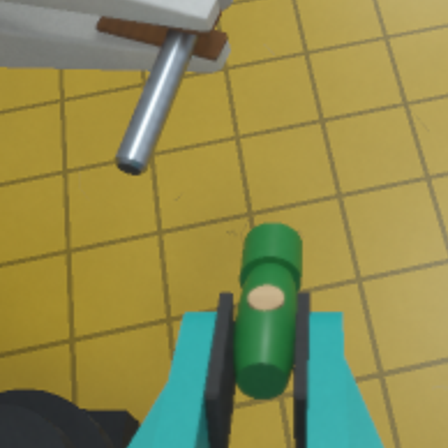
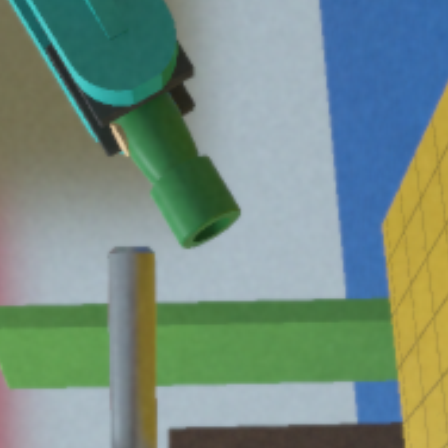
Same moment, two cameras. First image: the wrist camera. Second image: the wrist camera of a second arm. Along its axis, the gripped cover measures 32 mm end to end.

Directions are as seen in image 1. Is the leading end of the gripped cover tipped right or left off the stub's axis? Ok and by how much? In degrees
4° left
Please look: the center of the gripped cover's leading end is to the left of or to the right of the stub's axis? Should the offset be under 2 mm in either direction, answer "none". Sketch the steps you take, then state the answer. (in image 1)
Leading end at [273, 245], stub at [128, 169]
Gap along the axis ≈ 3.7 mm
Pushed straight on, it lands at [278, 226]
Its miss has a component of 160.5 px right
Scale that way ≈ 5.59 px/mm
Offset = 160.5 / 5.59 = 28.7 mm
Answer: right
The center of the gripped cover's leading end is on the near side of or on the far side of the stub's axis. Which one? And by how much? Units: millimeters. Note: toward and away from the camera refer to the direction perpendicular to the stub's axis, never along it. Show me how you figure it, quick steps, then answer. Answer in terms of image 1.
Image 1: leading end at [273, 245], stub at [128, 169]
Image 2: leading end at [211, 230], stub at [131, 247]
Let g be the gap along the axis, d the offset away from image 1's camera, and s the offset to the right in image 1
s ≈ 28.7 mm
In image 1 it looks 3.6 mm out along the axis: 0.93 g + 0.37 d - 0.04 s = 3.6
In image 2 it looks 12.4 mm across the axis (right is positive): 0.95 d + 0.31 s = 12.4
Solving: g = 3.6 mm, d = 3.7 mm
Answer: 3.7 mm to the far side
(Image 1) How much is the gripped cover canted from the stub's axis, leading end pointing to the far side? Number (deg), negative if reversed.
32
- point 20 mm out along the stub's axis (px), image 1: [86, 274]
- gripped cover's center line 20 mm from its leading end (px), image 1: [266, 322]
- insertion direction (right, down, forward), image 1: [0.24, -0.84, 0.49]
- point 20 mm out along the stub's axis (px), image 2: [129, 85]
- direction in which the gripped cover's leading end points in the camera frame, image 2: [0.49, 0.86, -0.10]
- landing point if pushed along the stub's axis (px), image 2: [211, 254]
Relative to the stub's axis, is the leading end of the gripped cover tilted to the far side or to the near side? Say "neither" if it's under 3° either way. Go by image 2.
near side
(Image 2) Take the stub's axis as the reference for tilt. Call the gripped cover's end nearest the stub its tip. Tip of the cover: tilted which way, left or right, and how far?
29° to the right
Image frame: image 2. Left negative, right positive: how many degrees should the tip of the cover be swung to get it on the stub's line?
-29°
